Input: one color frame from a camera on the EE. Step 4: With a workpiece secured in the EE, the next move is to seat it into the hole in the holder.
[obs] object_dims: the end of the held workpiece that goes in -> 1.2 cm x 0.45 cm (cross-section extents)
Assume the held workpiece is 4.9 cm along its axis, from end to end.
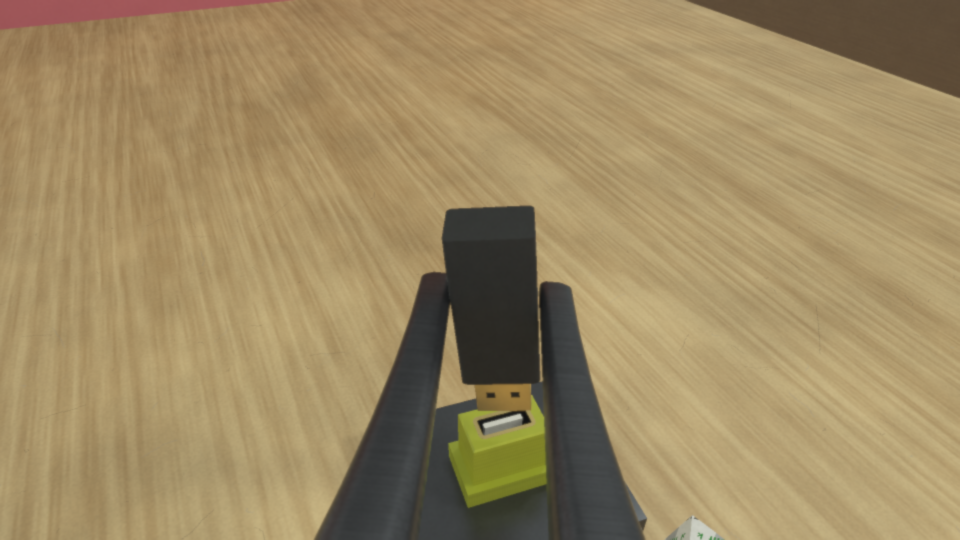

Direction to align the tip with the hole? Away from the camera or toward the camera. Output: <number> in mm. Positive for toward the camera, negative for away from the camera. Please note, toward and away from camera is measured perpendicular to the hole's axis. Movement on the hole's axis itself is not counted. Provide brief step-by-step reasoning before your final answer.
Tip at [504, 403], hole at [504, 421]
Gap along the axis ≈ 9.7 mm
Pushed straight in, it lands at [503, 431]
Its miss has a component of 9.9 px toward the camera
Scale that way ≈ 3.38 px/mm
Offset = 9.9 / 3.38 = 2.9 mm
Answer: -2.9
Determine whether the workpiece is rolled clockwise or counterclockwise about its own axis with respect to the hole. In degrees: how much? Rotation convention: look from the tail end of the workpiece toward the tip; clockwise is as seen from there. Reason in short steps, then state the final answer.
Across its tip, its midline runs from [478, 403] to [531, 403]
Matched to the hole, that would run from [479, 411] to [529, 395]
So it's rolled about 22° clockwise
Answer: 22° clockwise
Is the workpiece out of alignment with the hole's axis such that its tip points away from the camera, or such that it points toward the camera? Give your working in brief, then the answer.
If it were straight, the workpiece would be seen about 41° from end-on
It's seen about 39° from end-on
Its tail end leans 41 - 39 = 2° toward the camera, so its tip points away from the camera
Answer: away
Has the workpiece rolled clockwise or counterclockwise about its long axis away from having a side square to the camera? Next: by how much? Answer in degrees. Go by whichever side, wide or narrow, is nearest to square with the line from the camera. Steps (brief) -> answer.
Across its tip, its midline runs from [478, 403] to [531, 403]
Square to the camera, that would run from [478, 405] to [531, 401]
So it's rolled about 5° clockwise
Answer: 5° clockwise
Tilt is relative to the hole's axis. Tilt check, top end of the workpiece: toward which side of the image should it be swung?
Right
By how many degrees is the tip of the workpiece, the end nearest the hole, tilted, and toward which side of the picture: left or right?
5° to the right
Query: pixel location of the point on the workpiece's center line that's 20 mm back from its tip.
[499, 340]
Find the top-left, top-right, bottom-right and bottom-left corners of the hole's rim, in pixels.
[476, 420], [524, 407], [532, 422], [483, 436]
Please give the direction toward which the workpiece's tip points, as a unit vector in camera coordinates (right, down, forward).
[0.08, 0.78, 0.63]
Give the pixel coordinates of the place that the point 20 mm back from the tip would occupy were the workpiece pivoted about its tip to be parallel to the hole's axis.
[508, 338]
